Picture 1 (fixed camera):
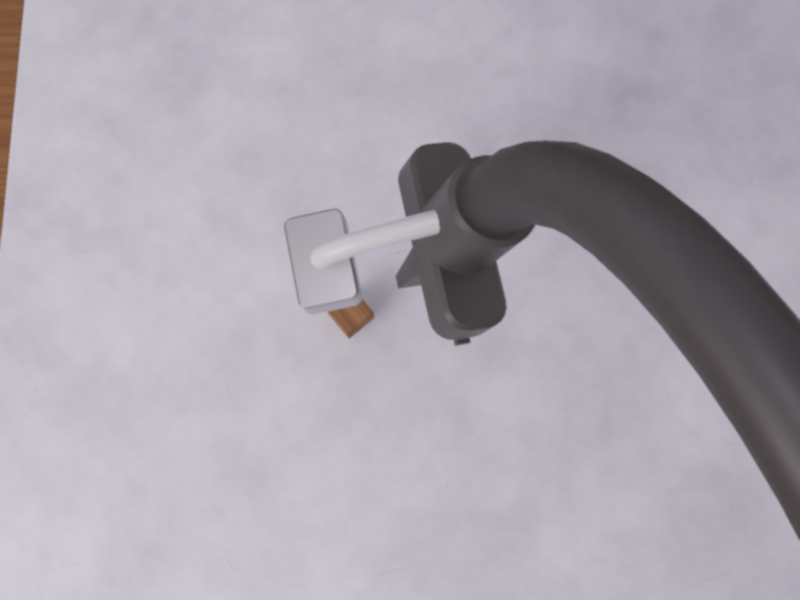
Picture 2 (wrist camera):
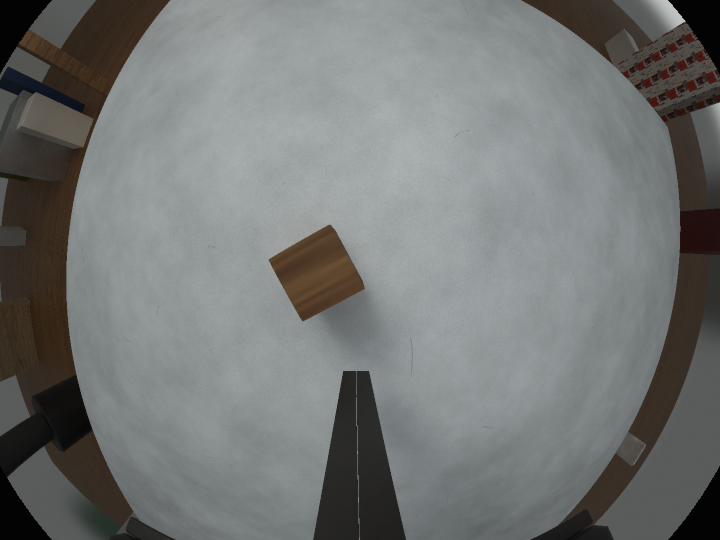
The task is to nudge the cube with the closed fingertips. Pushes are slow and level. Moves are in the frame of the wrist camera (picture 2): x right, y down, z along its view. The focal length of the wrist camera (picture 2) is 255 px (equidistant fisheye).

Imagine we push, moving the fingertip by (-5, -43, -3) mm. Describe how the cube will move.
It slides, and turns counterclockwise by about 30° (seen from above).

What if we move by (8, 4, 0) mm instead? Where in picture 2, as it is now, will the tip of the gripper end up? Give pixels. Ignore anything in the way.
(374, 393)

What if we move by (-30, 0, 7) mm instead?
(288, 374)
